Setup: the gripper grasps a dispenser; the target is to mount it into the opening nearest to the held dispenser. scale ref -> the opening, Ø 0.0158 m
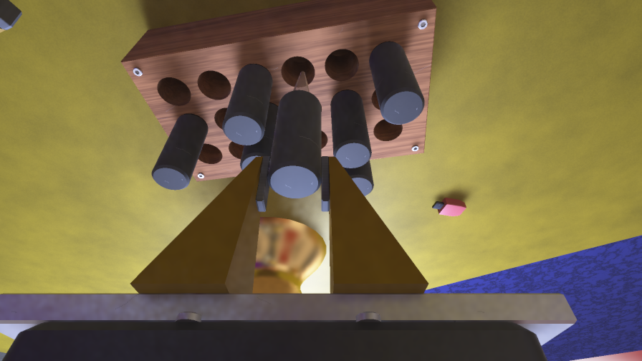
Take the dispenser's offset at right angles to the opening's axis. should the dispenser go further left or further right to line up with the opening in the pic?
further left
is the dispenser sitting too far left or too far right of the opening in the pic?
too far right
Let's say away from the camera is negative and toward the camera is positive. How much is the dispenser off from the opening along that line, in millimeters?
+5.0 mm
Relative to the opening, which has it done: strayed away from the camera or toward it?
toward
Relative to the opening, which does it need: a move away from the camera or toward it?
away
